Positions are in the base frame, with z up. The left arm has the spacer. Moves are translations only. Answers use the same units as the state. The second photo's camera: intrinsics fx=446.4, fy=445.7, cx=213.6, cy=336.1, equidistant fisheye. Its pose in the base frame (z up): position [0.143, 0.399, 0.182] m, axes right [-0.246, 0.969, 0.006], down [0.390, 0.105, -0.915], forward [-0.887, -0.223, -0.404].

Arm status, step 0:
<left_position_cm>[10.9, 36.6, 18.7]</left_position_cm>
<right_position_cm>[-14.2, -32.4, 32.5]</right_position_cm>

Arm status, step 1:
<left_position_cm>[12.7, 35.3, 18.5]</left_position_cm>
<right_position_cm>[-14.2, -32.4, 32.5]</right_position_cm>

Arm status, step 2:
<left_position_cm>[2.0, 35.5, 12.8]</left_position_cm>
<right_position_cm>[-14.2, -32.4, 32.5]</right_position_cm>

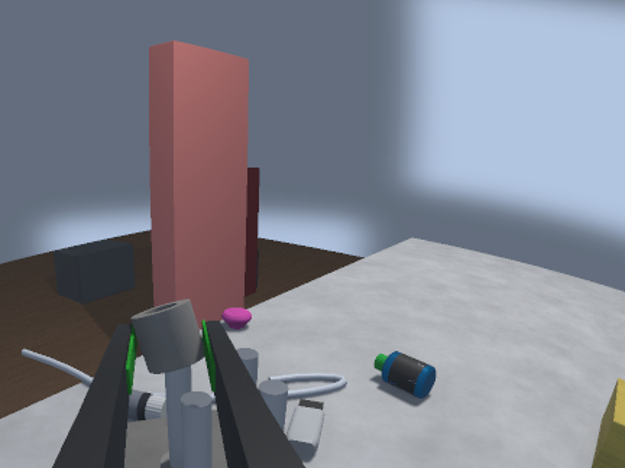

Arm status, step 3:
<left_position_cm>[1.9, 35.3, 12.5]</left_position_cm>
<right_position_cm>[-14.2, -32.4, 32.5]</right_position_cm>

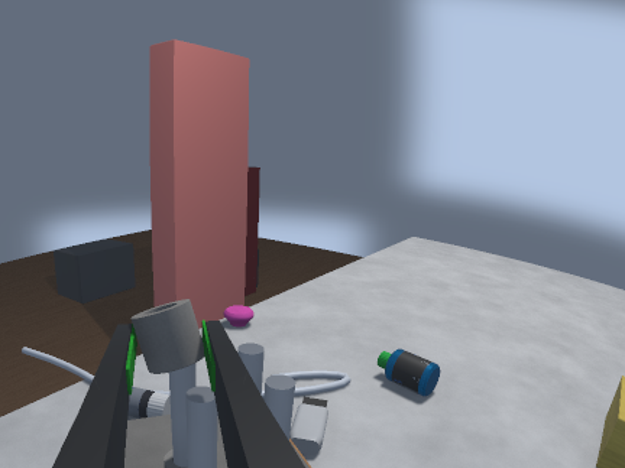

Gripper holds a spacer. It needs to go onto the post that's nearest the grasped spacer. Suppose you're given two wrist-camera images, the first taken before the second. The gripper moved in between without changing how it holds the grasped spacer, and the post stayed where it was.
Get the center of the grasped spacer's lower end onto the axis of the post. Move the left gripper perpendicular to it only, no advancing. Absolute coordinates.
[1.6, 36.0, 12.5]
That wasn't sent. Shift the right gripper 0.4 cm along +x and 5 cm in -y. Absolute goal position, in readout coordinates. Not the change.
[-13.8, -37.4, 32.5]
